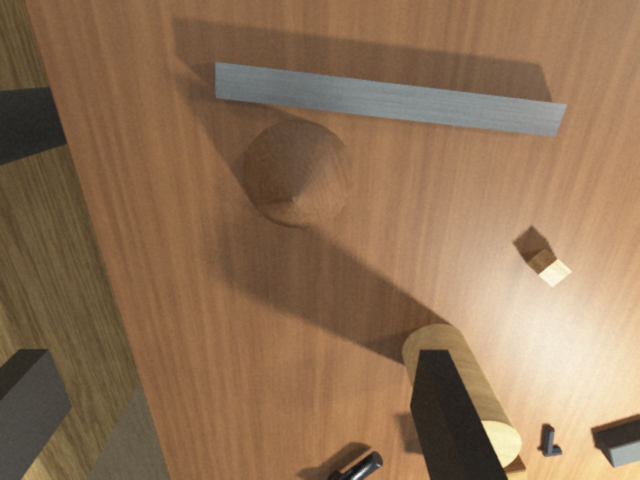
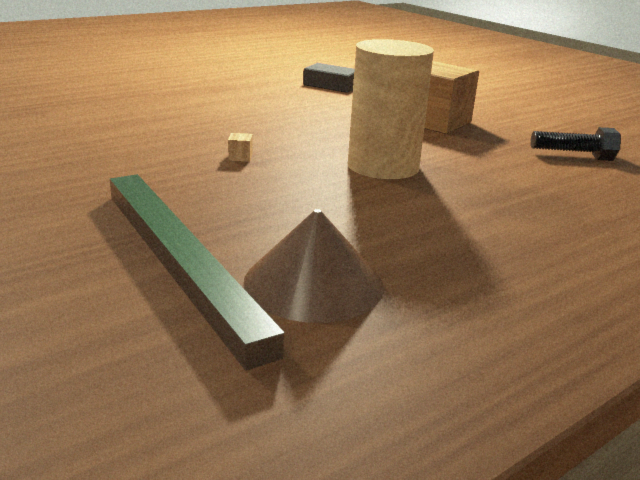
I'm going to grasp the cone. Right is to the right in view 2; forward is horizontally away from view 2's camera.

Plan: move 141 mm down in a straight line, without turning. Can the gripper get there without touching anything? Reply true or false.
true
